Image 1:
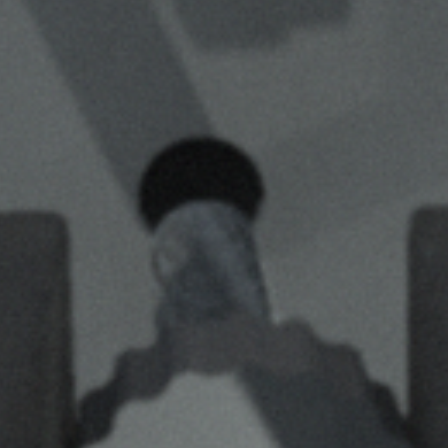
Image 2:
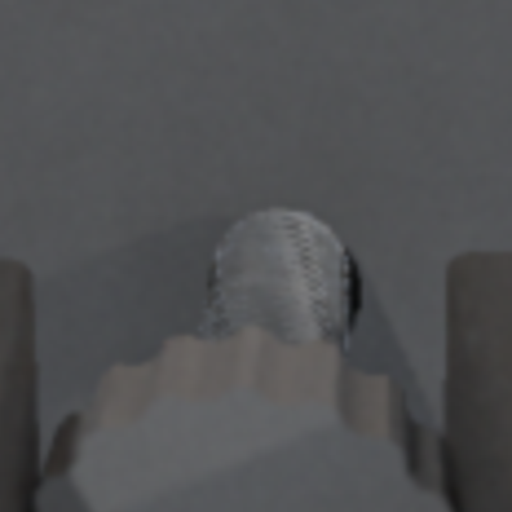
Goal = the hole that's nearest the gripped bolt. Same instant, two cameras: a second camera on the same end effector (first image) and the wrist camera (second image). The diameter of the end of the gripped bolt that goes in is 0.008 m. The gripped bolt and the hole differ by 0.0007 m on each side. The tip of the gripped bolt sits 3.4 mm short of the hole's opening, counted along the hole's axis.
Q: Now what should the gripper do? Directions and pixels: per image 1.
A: Shift the gripped bolt 2.8 mm toward the viewer. Then slide it straight in.
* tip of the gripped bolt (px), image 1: [205, 251]
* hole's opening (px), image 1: [200, 196]
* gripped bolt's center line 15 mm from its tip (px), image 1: [218, 343]
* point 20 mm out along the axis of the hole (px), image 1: [218, 312]
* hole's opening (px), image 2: [285, 293]
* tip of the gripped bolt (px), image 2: [280, 270]
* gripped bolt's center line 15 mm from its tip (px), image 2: [267, 377]
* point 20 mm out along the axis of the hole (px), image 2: [268, 442]
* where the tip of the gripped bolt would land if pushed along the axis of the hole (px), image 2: [283, 249]
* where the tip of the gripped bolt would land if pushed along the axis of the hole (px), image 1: [202, 233]
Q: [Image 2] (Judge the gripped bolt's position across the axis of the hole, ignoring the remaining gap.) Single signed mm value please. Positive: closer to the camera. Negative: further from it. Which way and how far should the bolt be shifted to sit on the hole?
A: -2.8
